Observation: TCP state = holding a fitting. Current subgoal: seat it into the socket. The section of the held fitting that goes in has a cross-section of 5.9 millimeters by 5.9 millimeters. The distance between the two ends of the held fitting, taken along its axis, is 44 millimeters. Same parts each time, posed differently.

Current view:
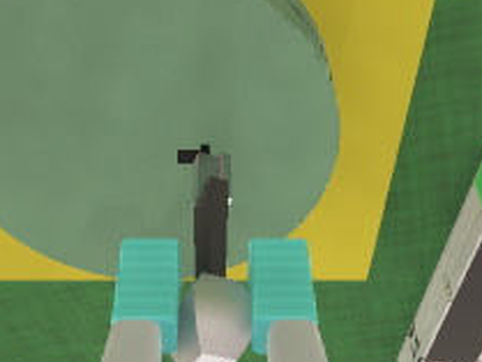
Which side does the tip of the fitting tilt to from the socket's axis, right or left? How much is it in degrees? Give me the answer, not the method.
0°
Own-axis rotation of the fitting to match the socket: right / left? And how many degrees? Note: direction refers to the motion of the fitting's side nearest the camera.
23° left
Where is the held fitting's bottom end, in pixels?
(210, 160)
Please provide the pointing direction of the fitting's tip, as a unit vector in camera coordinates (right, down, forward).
[0.00, -0.80, 0.60]
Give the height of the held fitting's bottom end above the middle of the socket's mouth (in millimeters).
1

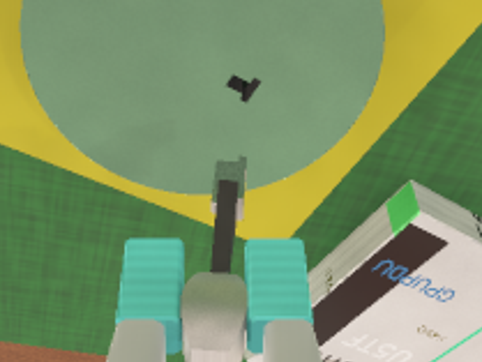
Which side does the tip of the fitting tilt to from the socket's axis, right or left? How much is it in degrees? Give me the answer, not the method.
5° right
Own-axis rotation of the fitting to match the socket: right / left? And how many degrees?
29° right
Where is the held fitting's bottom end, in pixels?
(231, 166)
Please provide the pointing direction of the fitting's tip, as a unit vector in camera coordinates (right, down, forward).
[0.09, -0.76, 0.64]
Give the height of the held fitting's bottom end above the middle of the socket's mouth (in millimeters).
25

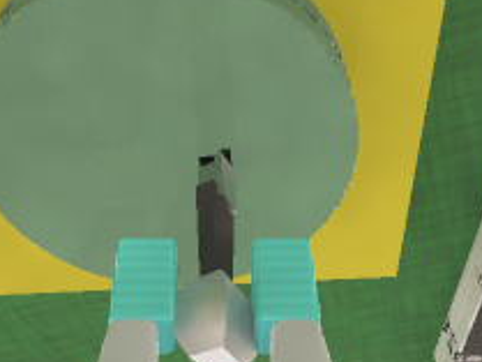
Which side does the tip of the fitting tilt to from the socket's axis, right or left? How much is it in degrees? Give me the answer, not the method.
0°
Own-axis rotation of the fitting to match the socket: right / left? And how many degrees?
24° right
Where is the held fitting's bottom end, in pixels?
(215, 166)
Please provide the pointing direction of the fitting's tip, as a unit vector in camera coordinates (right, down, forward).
[-0.01, -0.76, 0.65]
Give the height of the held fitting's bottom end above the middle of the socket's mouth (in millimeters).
1

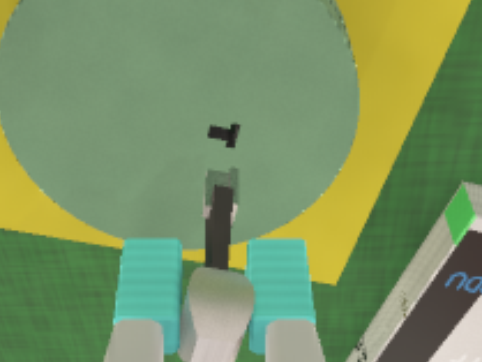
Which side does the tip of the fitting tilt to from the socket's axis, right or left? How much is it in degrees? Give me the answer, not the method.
0°
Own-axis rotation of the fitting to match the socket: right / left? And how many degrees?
0°
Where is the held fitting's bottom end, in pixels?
(220, 176)
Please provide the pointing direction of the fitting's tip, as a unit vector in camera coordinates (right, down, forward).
[0.04, -0.68, 0.73]
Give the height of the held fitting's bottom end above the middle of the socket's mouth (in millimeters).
15
